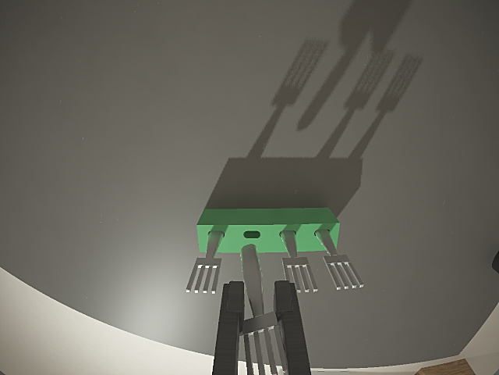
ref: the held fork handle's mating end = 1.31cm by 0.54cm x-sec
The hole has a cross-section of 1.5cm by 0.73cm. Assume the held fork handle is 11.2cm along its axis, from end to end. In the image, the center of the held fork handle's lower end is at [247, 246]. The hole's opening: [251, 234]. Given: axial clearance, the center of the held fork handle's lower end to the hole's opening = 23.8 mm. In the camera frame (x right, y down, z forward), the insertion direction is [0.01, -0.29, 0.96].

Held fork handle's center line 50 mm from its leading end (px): [254, 288]
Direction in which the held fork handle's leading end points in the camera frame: [-0.08, -0.32, 0.94]
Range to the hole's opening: 22.2 cm
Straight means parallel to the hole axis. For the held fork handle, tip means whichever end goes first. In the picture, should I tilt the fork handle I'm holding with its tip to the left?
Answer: No
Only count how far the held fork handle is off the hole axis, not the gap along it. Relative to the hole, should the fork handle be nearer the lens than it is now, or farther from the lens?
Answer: Farther
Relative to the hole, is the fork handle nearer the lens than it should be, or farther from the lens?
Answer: Nearer
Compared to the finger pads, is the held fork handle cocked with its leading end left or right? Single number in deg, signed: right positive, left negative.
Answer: -5
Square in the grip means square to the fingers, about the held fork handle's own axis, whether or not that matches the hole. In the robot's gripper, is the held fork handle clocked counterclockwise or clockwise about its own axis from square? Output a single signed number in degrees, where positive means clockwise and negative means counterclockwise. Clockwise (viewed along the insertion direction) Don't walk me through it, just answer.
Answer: -19
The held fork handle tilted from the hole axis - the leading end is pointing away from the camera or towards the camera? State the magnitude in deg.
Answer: Towards, 2°
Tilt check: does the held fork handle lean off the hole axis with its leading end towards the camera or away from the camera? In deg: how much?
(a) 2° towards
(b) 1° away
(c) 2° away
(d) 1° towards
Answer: a
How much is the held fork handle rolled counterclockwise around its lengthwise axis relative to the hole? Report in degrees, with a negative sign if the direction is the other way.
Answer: 19
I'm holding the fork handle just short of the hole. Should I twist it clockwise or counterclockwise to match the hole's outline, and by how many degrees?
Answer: Clockwise, 19 degrees.
